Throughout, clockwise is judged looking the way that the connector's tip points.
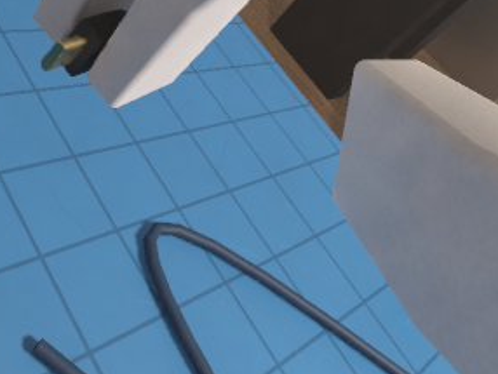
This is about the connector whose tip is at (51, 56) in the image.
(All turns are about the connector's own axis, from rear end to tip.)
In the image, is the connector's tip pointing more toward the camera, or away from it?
toward
